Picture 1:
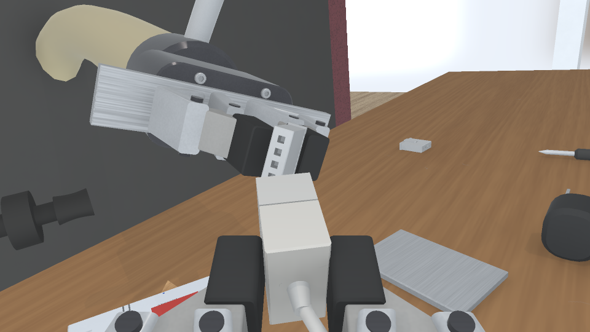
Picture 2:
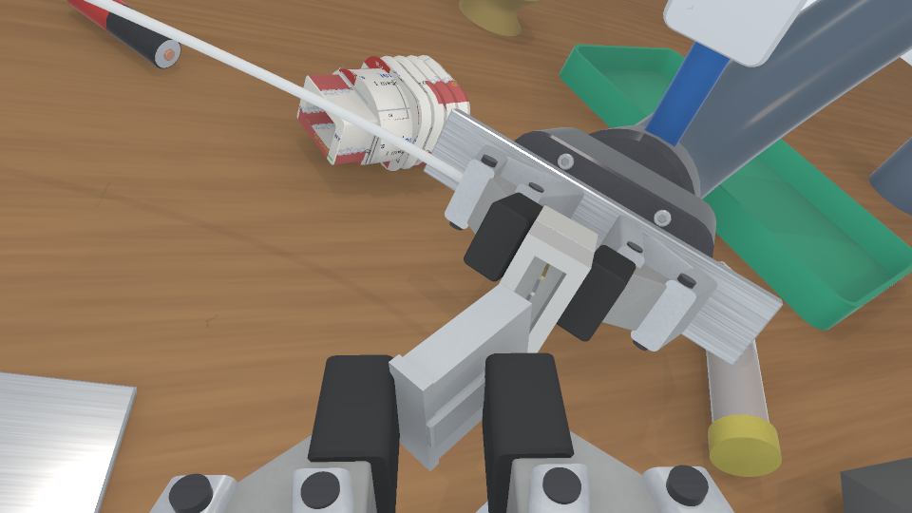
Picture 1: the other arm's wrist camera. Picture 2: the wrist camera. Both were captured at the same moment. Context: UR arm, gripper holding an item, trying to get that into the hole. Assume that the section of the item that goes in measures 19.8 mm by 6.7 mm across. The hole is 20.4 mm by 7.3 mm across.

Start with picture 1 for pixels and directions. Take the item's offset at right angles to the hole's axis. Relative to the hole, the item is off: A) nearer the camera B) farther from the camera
A
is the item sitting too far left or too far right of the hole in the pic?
too far right
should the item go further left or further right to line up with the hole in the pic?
further left
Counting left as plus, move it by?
1.0 mm
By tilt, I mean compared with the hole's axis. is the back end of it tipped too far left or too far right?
right
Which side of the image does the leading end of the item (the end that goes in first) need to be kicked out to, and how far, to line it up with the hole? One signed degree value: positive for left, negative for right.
-15°
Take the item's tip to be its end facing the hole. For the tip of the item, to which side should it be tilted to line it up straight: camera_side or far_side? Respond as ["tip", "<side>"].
["tip", "far_side"]
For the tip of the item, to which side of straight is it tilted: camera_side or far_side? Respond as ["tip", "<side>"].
["tip", "camera_side"]
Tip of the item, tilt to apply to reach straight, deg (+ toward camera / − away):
-32°
